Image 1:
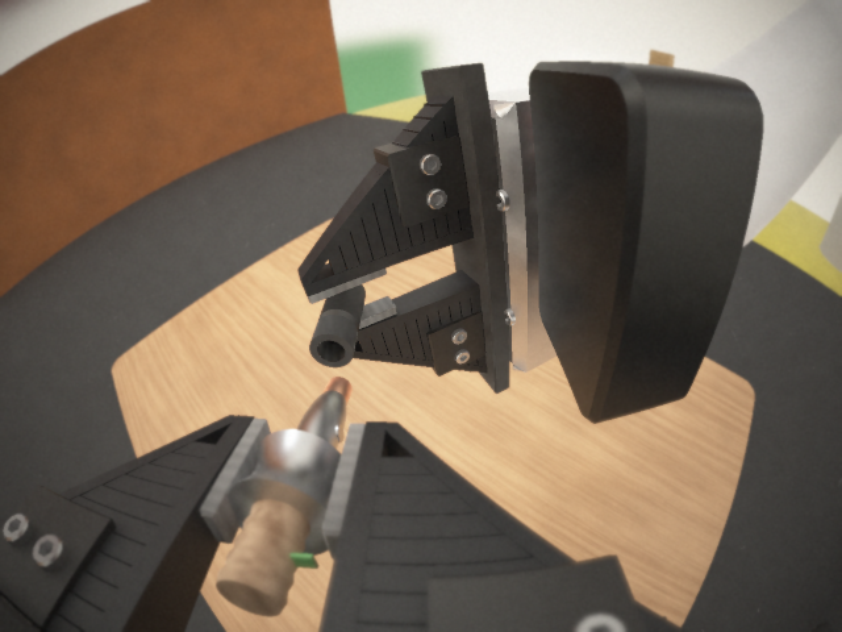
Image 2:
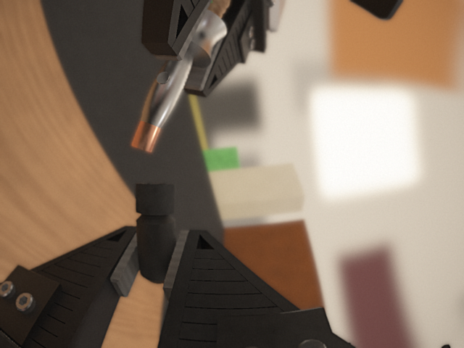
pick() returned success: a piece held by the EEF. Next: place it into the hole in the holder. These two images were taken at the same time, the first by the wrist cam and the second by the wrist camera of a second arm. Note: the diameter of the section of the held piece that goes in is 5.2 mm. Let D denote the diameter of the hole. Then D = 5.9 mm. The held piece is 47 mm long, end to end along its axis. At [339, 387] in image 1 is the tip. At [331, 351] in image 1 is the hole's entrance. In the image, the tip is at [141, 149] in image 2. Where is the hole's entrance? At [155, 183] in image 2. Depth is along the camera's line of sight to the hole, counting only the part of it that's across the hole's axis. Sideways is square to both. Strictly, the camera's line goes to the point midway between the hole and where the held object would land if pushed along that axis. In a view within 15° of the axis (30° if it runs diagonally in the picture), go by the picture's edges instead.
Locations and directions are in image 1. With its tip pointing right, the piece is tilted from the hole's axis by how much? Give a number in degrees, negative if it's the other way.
+7

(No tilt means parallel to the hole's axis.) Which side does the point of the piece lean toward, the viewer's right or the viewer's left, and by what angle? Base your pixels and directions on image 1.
The viewer's right, 7°

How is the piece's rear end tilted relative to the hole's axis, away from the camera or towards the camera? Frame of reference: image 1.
towards

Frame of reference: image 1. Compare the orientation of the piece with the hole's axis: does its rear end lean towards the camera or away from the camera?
towards

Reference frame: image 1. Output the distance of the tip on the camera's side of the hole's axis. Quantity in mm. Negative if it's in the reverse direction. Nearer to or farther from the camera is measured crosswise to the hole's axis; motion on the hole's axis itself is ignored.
-1.6

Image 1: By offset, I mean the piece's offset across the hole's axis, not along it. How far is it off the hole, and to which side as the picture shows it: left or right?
3.4 mm to the right
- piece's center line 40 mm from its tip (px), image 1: [267, 551]
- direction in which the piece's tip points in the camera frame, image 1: [0.03, -0.28, 0.96]
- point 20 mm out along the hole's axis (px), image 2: [161, 100]
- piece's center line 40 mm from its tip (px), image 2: [208, 12]
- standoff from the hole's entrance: 7.7 mm
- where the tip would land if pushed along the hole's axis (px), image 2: [139, 183]
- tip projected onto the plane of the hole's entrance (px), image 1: [345, 360]
